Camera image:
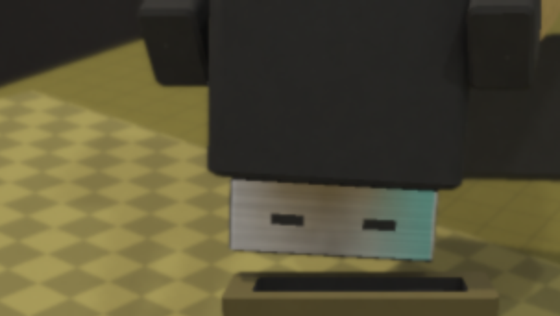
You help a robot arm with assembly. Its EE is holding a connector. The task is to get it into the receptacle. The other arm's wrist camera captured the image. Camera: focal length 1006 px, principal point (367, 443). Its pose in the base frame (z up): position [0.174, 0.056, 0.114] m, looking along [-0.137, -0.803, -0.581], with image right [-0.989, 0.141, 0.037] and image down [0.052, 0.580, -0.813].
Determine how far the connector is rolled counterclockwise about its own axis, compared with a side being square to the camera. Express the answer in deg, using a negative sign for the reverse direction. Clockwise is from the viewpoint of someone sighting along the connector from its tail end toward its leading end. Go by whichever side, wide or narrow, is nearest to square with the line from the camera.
1
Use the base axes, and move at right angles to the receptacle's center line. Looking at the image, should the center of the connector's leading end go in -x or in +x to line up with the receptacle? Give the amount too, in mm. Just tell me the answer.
-x, 2.4 mm
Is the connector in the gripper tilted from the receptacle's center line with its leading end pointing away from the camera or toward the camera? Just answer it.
Toward
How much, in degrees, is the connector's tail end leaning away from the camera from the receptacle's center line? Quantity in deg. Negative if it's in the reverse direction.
5
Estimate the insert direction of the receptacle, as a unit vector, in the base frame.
[0.00, 0.25, -0.97]
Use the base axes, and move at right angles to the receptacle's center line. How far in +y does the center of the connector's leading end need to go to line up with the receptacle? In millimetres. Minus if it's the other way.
6.1
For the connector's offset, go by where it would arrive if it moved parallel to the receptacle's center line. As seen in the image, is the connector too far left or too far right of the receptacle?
Too far left
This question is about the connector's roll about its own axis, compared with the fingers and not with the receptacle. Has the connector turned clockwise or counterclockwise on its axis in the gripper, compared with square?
Counterclockwise
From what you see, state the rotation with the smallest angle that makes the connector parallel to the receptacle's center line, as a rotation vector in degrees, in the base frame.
[-5, 4, 1]
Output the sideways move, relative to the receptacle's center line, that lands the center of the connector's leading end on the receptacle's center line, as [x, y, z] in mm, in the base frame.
[-2.4, 6.1, 1.6]
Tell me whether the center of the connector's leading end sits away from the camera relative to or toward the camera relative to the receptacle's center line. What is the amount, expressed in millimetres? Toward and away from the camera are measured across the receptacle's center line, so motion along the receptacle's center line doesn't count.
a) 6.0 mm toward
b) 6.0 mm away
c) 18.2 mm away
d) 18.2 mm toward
b
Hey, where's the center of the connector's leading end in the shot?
(331, 253)
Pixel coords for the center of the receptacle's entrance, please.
(360, 284)
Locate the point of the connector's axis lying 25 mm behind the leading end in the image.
(342, 13)
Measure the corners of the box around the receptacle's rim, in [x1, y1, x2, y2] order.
[251, 276, 469, 292]
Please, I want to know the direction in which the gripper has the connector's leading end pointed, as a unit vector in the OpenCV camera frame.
[-0.06, 0.96, 0.27]
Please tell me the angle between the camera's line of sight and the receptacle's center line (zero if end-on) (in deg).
78°
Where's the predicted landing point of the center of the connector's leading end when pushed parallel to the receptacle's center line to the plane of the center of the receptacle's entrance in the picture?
(331, 273)
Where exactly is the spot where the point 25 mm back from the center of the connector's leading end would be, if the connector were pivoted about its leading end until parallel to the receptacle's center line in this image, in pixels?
(328, 11)
